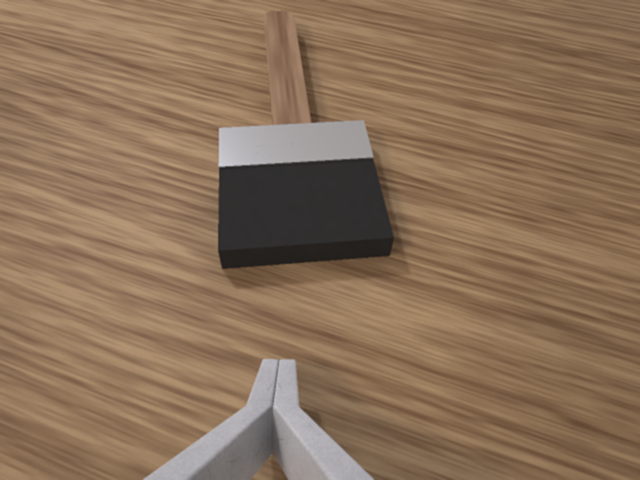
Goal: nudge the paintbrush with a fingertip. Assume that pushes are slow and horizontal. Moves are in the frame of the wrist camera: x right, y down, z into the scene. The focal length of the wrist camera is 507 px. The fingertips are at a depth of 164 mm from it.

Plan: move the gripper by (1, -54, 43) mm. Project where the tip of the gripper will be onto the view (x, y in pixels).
(288, 221)

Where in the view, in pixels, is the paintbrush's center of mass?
(293, 143)

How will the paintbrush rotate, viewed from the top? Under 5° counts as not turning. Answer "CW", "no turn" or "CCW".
no turn
